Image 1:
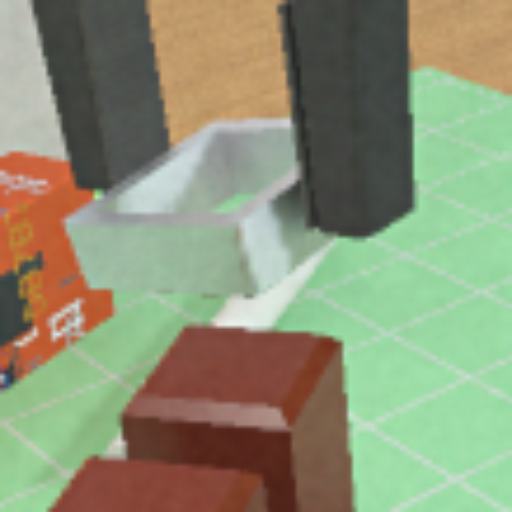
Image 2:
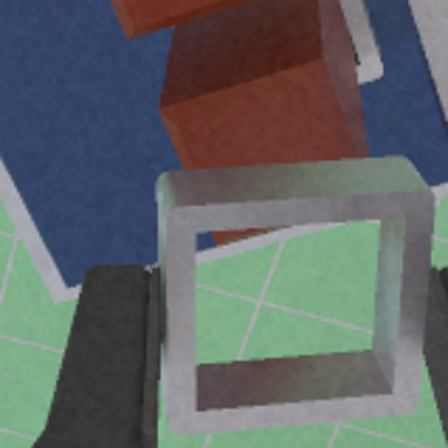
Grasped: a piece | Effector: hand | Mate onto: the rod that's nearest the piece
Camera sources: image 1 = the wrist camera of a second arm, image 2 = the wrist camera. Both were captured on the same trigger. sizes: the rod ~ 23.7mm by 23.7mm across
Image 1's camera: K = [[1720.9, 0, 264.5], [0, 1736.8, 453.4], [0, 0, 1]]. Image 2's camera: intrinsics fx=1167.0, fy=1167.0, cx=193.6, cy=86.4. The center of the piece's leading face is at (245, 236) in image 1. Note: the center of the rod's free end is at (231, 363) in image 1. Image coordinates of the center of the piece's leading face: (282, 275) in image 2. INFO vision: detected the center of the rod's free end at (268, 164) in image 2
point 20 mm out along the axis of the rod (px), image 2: (266, 246)
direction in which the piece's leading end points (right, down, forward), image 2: [-0.14, -0.37, 0.92]
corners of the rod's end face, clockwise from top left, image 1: (189, 324), (323, 333), (278, 407), (136, 395)
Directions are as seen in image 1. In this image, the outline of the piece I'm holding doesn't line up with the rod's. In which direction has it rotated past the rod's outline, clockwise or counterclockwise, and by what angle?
Clockwise, 21°.
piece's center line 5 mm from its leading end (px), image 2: (290, 295)
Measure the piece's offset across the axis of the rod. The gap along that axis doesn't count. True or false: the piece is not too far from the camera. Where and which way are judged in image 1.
False
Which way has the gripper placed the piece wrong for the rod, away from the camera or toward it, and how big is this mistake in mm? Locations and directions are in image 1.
Away from the camera, 7.2 mm.
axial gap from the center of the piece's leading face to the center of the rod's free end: 1.48 cm
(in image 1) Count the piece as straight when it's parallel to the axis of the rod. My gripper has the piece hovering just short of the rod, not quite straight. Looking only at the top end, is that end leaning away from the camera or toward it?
Away from the camera.
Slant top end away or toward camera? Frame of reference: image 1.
toward
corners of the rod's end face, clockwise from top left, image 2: (175, 124), (314, 82), (358, 202), (225, 240)
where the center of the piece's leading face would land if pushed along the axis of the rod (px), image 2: (281, 212)
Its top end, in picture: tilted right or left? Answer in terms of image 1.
left
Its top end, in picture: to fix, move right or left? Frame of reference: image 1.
right
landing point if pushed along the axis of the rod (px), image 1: (256, 335)
